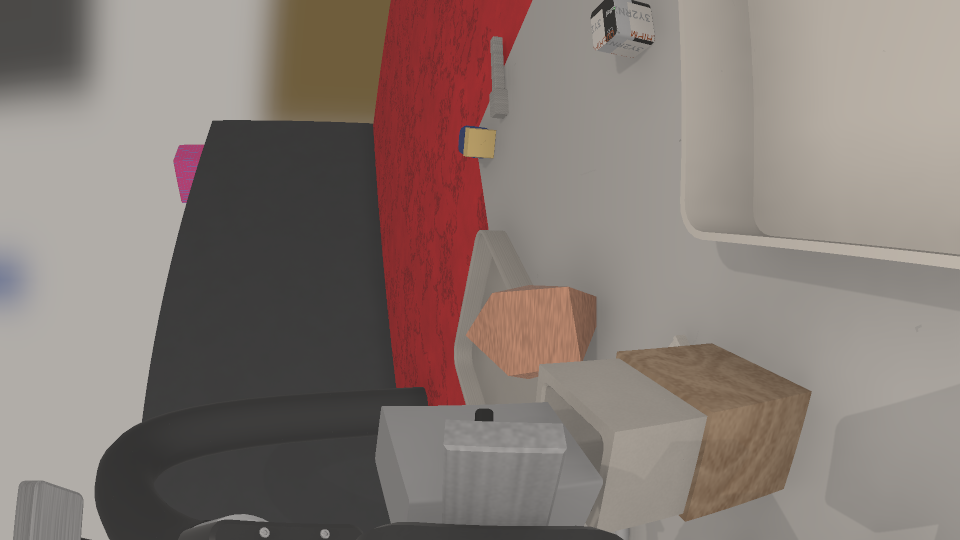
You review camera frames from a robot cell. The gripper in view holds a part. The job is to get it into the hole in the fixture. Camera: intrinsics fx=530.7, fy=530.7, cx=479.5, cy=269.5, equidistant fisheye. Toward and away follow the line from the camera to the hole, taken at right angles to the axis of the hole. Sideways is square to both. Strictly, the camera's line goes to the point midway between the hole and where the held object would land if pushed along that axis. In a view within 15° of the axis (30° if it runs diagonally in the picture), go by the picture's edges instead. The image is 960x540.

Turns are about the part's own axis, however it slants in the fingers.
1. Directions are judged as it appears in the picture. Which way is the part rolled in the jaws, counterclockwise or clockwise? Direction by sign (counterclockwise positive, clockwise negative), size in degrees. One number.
3.9

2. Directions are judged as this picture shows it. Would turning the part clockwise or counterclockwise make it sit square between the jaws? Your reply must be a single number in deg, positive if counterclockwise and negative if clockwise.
-3.9

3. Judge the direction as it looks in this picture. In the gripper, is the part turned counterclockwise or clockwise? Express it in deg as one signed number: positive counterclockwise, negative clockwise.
3.9
